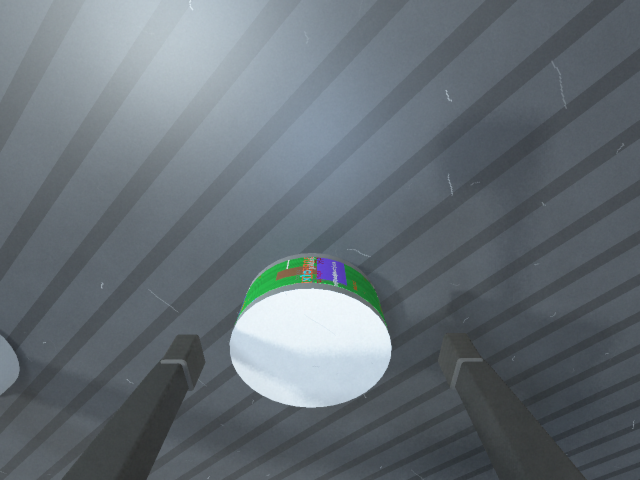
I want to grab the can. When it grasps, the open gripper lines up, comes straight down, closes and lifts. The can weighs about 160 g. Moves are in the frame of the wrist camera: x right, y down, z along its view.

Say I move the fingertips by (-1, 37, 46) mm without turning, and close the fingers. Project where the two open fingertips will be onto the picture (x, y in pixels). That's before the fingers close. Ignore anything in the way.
(230, 380) and (407, 379)

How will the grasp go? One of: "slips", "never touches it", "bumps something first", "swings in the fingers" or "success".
slips
